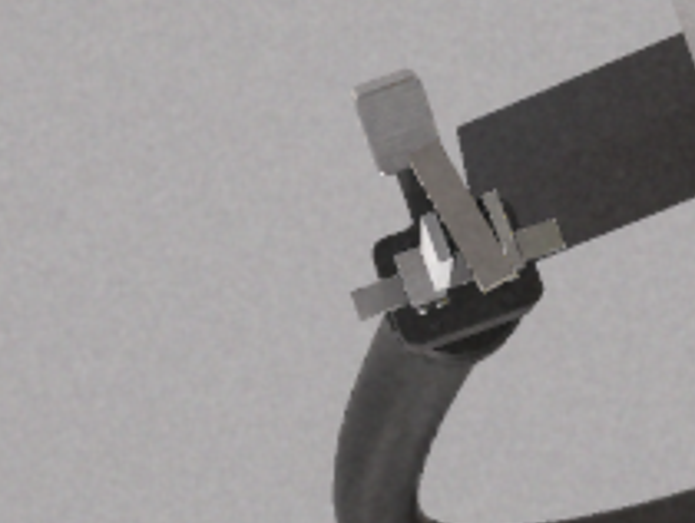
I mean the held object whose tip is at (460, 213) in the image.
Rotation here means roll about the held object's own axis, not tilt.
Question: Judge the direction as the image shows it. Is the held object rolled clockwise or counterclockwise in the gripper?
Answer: Counterclockwise

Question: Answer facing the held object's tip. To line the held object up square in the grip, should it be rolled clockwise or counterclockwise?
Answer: Clockwise

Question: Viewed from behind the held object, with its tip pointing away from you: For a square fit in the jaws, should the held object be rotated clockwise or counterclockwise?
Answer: Counterclockwise

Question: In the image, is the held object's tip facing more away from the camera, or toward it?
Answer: Toward
